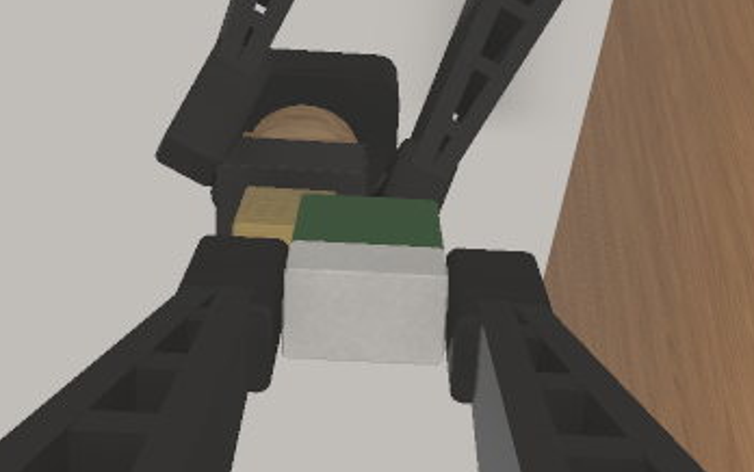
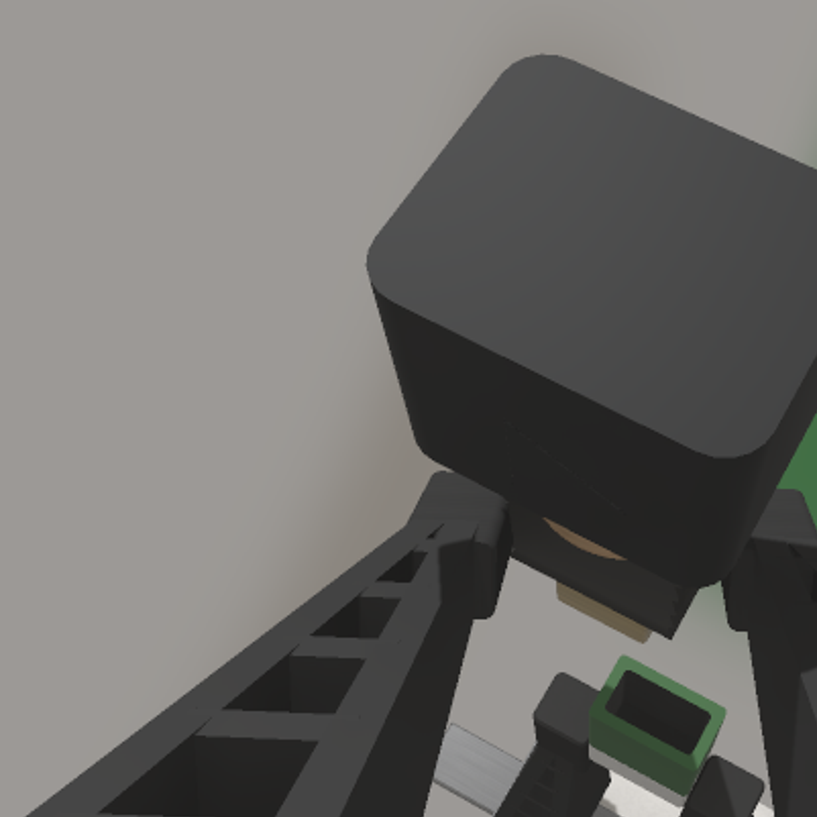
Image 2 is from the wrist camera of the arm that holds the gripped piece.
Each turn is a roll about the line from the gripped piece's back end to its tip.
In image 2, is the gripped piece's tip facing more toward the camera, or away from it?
Away
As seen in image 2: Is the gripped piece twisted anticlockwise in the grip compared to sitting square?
No
